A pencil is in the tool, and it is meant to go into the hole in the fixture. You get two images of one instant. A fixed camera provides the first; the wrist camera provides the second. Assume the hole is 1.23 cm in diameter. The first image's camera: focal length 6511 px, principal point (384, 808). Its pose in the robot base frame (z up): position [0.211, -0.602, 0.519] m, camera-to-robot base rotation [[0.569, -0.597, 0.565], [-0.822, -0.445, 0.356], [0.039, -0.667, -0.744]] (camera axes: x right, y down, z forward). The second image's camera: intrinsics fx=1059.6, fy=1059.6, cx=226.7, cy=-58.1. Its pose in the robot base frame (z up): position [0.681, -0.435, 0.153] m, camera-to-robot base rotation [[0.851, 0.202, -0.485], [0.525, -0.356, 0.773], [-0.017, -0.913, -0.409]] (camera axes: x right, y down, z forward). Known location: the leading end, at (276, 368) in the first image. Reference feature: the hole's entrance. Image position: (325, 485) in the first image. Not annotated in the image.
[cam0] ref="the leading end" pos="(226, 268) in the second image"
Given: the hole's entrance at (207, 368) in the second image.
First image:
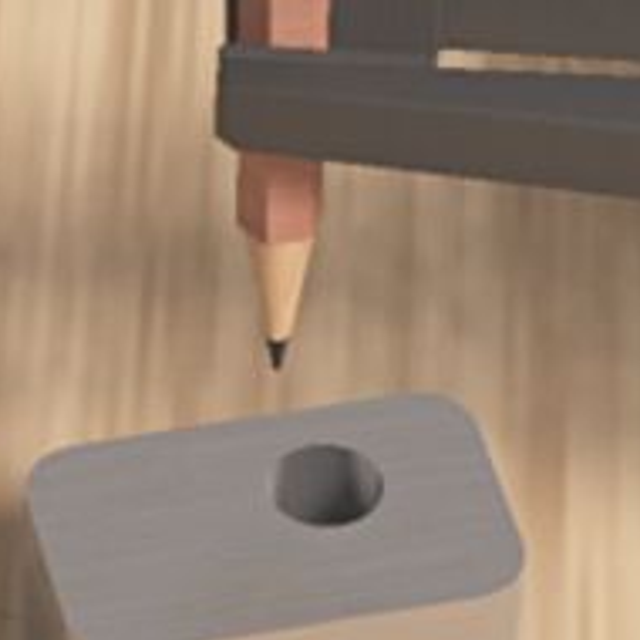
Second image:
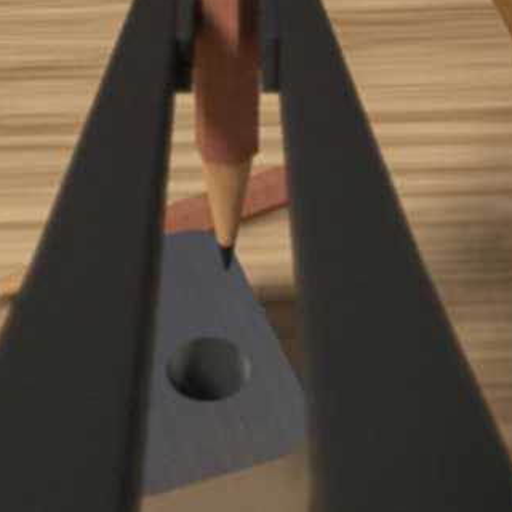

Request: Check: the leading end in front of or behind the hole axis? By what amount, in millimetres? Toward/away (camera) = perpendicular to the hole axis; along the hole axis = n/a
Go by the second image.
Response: 5.6 mm behind
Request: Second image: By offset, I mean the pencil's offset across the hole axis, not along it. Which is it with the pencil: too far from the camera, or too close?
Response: Too far from the camera, 5.6 mm.
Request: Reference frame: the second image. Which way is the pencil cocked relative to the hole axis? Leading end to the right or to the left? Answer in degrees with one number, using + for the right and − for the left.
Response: -1
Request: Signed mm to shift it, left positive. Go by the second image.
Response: 3.2 mm
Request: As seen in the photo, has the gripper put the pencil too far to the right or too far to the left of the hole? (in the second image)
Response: It has put it too far to the right.
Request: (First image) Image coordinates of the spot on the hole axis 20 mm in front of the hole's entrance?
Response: (331, 348)
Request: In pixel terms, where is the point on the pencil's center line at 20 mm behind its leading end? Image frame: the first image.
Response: (279, 224)
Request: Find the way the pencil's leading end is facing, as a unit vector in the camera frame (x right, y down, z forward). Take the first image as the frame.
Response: [-0.03, 0.68, 0.73]
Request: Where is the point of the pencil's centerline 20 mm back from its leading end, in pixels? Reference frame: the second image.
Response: (226, 154)
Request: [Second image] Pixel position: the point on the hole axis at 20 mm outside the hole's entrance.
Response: (204, 261)
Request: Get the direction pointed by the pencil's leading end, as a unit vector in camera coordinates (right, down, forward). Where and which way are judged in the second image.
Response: [0.00, 0.92, 0.40]
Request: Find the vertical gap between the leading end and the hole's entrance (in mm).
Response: 13.7
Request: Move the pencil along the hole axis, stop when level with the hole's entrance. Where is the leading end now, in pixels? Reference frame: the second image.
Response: (228, 339)
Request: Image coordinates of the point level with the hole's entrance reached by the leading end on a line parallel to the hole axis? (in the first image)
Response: (273, 461)
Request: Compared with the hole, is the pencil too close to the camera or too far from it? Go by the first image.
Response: Too far
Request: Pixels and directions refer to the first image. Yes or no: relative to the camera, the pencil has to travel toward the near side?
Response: Yes
